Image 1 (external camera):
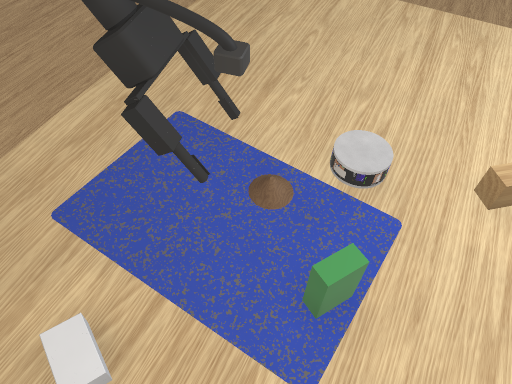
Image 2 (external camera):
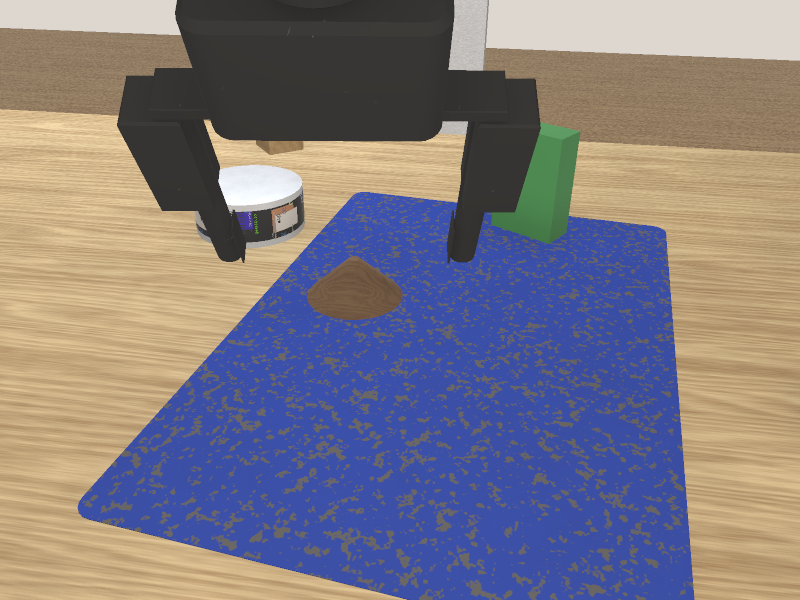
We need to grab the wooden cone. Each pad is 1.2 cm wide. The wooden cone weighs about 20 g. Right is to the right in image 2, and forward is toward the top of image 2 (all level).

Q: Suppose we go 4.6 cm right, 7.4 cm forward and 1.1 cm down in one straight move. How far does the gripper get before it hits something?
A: All the way
